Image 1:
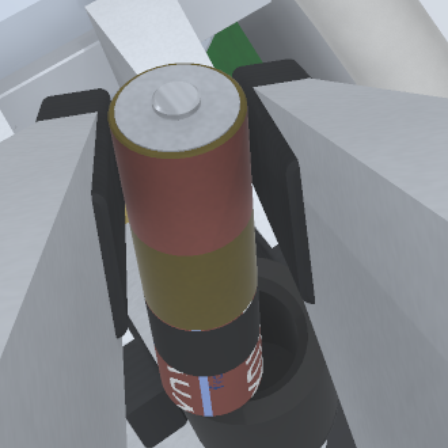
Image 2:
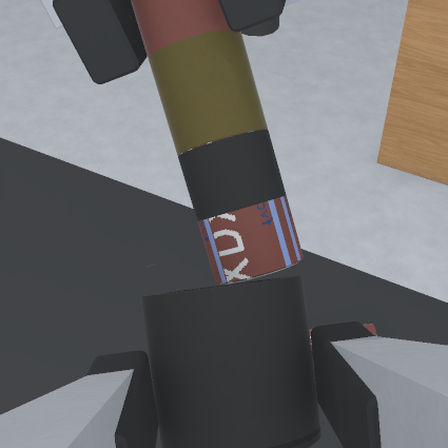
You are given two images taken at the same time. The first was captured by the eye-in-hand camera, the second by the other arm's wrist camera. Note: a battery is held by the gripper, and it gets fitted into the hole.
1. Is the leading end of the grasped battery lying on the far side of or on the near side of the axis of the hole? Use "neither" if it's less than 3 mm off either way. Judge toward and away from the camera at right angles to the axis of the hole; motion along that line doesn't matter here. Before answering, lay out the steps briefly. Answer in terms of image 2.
Image 2: leading end at [260, 272], hole at [221, 285]
Image 1: leading end at [211, 368], hole at [242, 335]
Let g be the gap along the axis, d the offset away from image 2's camera, and s the offset to the right in image 2
s ≈ 6.2 mm
In image 2 it looks 1.4 mm out along the axis: 1.0 g + 0.01 d = 1.4
In image 1 it looks -2.8 mm out along the axis: 0.4 g - 0.89 d - 0.2 s = -2.8
Solving: g = 1.4 mm, d = 2.4 mm
So: neither

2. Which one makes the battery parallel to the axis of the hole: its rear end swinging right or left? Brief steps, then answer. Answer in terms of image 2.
Leading end at [260, 272]
30 mm back along its center line: [204, 79]
If it were straight, that would be at [235, 78]
The difference has a component of 31.0 px left
At about 6.59 px/mm, that's 31.0 / 6.59 = 4.7 mm
Its rear end leans asin(4.7 / 30) = 9° that way, so its leading end points right
So: Right

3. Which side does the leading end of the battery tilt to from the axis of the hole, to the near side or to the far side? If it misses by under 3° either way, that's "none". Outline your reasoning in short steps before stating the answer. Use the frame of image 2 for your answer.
If it were straight, the battery would be seen about 90° from end-on
It's seen about 84° from end-on
Its rear end leans 90 - 84 = 6° to the near side, so its leading end points to the far side
So: Far side
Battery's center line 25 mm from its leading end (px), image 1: [196, 257]
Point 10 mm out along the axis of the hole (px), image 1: [232, 305]
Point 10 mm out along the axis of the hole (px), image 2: [213, 220]
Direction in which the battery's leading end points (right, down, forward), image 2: [0.28, 0.95, 0.17]
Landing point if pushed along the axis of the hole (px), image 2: [261, 280]
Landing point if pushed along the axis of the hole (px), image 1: [213, 371]

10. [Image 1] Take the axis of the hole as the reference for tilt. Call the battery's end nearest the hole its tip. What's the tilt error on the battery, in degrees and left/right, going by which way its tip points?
8° left
